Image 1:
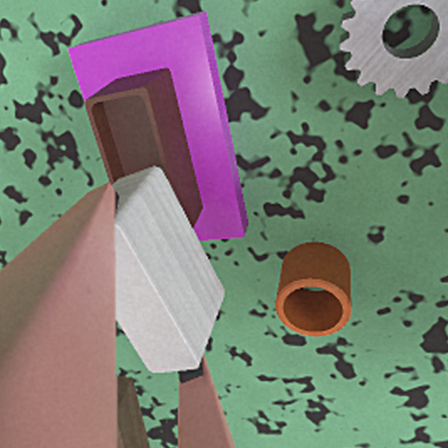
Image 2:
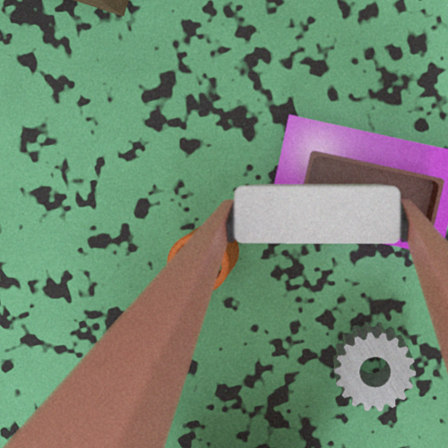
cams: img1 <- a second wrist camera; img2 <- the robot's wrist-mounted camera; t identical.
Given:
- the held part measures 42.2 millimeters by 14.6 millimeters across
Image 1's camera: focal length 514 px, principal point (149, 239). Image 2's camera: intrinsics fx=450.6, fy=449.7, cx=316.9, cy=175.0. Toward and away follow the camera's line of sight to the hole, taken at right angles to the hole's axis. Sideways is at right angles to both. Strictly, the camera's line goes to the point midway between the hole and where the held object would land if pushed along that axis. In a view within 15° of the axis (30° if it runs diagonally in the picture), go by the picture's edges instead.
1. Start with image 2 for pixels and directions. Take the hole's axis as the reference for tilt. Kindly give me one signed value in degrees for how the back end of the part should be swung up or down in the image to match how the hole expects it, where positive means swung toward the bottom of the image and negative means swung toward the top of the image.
+3°

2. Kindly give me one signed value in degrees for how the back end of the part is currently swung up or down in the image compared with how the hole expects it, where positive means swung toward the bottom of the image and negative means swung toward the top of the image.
-3°

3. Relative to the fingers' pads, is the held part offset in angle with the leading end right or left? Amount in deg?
1° right

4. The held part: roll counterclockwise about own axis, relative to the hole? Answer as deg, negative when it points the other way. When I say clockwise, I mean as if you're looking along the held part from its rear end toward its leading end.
+12

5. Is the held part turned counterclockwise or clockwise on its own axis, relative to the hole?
Counterclockwise

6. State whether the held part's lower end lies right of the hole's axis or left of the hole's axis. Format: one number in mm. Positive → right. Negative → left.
-17.8

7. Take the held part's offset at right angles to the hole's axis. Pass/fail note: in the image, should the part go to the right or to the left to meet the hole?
To the right

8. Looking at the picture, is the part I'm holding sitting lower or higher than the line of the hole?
lower
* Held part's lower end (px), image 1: (172, 239)
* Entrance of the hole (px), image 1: (137, 175)
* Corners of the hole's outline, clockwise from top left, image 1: (89, 104), (142, 93), (182, 240), (133, 244)
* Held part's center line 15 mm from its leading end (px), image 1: (153, 272)
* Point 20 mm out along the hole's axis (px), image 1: (111, 208)
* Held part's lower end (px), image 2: (318, 207)
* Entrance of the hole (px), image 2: (372, 190)
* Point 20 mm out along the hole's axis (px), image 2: (380, 196)
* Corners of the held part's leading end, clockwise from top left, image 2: (252, 184), (386, 184), (386, 230), (252, 229)
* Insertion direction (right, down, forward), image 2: [0.00, -0.05, 1.00]
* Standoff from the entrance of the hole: 8.2 mm
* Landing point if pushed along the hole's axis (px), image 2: (318, 204)
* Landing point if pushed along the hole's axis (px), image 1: (179, 225)
